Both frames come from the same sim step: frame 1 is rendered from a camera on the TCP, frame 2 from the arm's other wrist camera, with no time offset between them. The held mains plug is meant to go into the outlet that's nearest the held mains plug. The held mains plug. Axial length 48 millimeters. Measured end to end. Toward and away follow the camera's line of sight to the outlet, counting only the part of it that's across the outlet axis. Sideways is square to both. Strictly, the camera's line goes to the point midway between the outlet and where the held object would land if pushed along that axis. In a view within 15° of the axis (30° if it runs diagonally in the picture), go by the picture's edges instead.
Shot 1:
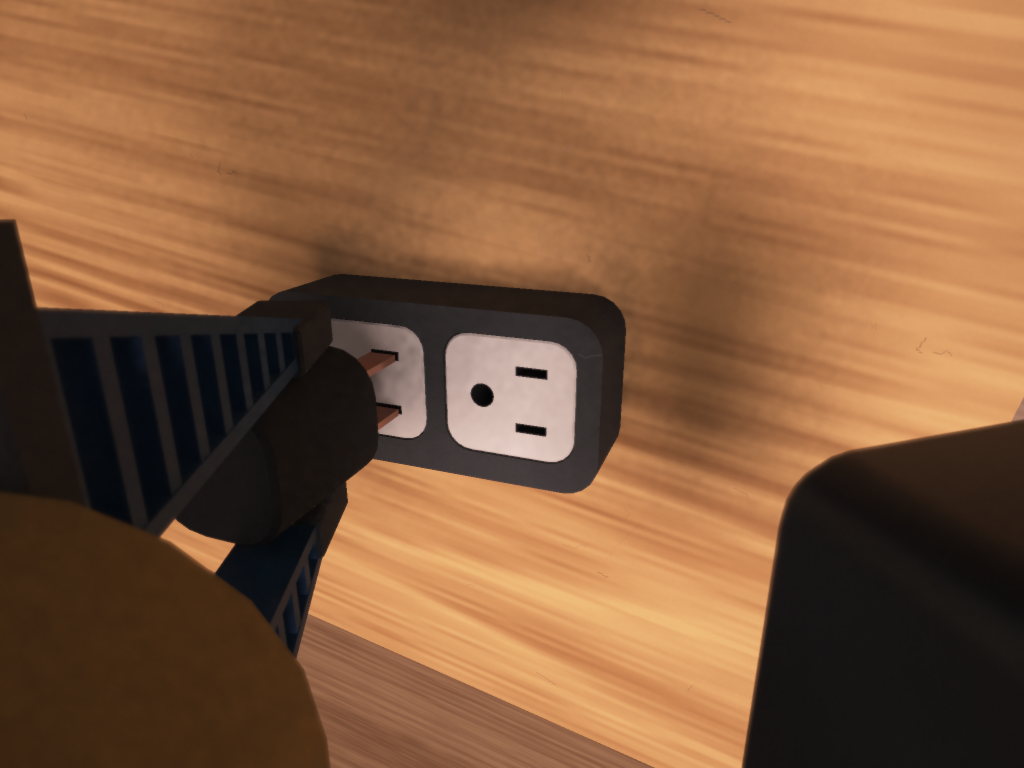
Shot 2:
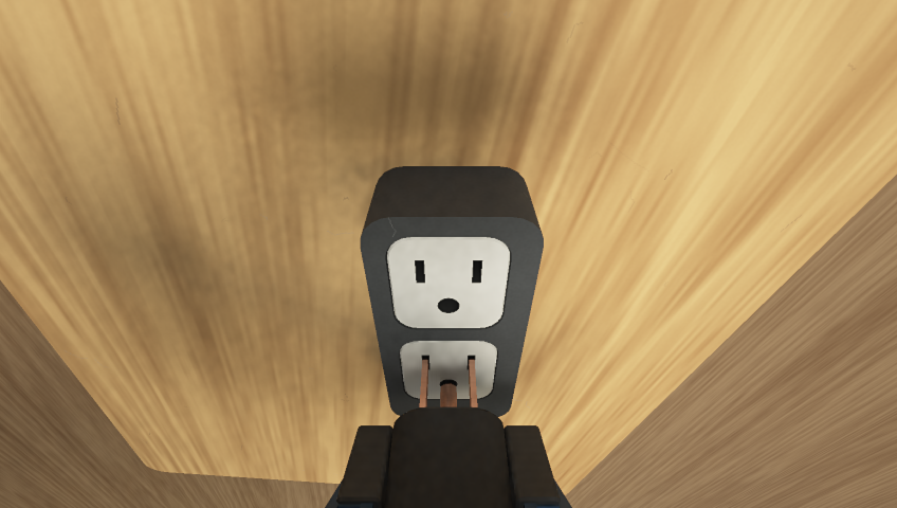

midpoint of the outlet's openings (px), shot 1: (366, 379)
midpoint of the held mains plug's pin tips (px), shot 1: (365, 380)
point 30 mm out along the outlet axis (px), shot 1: (281, 429)
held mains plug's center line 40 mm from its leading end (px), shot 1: (241, 454)
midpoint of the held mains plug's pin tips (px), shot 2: (448, 375)
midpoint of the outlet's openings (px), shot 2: (448, 373)
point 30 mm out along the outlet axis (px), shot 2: (448, 488)
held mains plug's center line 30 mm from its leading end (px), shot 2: (448, 493)
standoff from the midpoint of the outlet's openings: 1.0 mm
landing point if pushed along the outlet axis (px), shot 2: (448, 372)
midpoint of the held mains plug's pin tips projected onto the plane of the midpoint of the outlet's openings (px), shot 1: (367, 379)

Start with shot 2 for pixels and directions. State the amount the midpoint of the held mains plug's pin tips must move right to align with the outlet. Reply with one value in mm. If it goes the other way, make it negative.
0.0
